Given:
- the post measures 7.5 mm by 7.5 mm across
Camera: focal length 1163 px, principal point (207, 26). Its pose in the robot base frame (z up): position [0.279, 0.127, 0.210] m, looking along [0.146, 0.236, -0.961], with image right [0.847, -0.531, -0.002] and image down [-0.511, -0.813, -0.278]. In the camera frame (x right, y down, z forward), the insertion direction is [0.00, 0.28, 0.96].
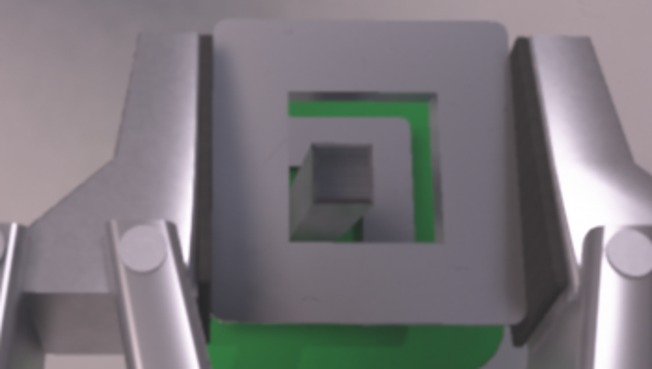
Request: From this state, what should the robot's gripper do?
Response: It's lined up and straight, so slide it straight on.
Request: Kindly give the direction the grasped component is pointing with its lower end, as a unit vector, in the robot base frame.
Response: [0.00, 0.00, -1.00]
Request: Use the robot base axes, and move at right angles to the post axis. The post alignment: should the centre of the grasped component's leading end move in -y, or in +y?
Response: +y
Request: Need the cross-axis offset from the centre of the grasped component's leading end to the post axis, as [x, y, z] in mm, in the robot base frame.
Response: [1.1, 2.0, 0.0]
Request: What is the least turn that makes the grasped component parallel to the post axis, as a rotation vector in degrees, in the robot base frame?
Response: [0, 0, 0]
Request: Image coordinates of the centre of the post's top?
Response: (343, 172)
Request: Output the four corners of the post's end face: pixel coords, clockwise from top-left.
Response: (316, 146), (368, 147), (369, 198), (317, 198)
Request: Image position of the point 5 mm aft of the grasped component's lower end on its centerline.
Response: (364, 166)
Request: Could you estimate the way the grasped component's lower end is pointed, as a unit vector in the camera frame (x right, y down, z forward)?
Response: [0.00, 0.28, 0.96]
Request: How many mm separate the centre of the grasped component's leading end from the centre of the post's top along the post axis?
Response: Unclear from nearly end-on: probably 7 to 22 mm. A side view would settle it.
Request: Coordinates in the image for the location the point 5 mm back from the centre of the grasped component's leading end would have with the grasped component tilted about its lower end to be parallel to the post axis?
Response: (364, 166)
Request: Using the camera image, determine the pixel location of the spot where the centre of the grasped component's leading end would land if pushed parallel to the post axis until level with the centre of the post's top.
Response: (344, 191)
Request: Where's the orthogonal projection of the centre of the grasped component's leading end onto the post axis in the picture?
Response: (356, 153)
